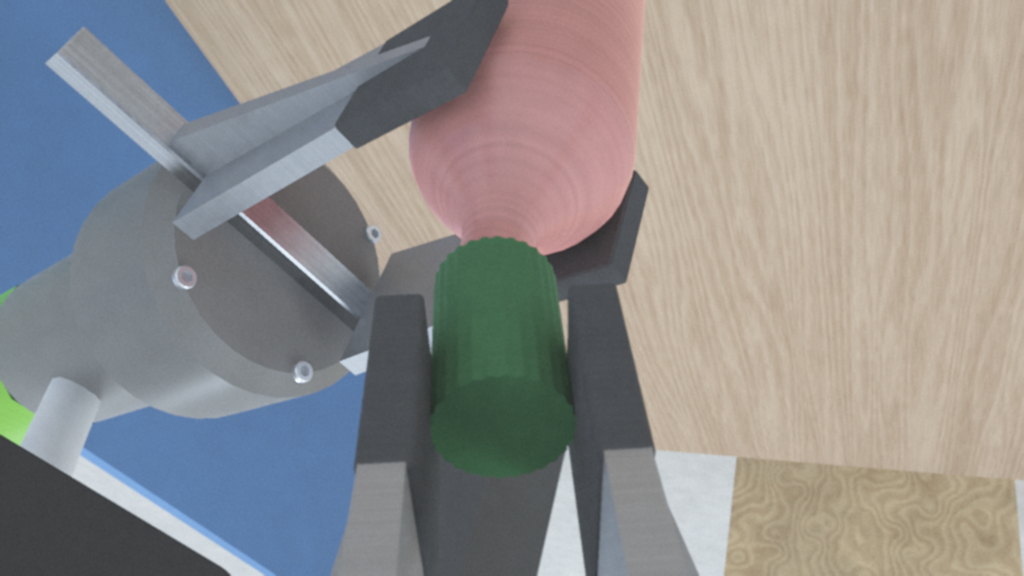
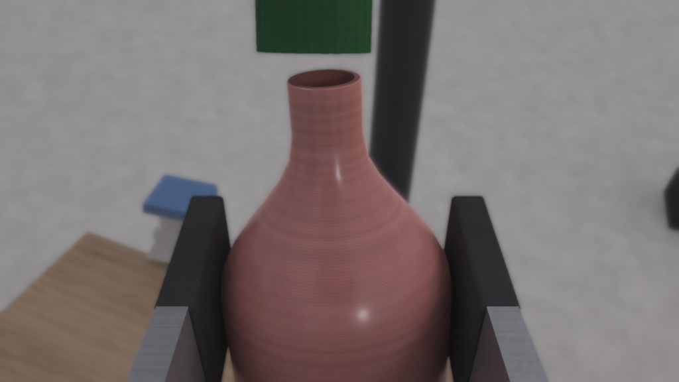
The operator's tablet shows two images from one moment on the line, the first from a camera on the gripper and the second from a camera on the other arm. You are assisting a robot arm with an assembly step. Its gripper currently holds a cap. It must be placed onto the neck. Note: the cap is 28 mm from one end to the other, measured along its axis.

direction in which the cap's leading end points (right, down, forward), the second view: [-0.01, 0.96, 0.27]
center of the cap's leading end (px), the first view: (495,286)
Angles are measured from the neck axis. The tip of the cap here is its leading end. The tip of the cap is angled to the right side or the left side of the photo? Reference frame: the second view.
It is angled to the left side.
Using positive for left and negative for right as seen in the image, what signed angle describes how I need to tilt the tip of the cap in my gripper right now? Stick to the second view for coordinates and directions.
-4°
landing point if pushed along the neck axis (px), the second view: (315,73)
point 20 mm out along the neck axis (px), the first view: (463,384)
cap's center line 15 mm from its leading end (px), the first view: (498,355)
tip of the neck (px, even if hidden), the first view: (487,286)
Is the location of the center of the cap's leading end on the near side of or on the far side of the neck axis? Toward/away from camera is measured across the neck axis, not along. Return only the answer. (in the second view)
far side
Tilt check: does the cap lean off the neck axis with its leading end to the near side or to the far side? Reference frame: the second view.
near side
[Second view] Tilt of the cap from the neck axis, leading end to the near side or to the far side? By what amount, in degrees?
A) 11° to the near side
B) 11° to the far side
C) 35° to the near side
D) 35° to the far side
A
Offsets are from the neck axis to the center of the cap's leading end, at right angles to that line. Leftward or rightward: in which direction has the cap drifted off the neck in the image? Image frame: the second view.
Leftward
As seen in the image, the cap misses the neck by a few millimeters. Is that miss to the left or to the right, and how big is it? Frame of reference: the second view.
To the left, 1.3 mm
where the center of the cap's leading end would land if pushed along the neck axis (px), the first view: (498,271)
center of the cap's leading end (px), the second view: (314,52)
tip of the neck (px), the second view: (323,78)
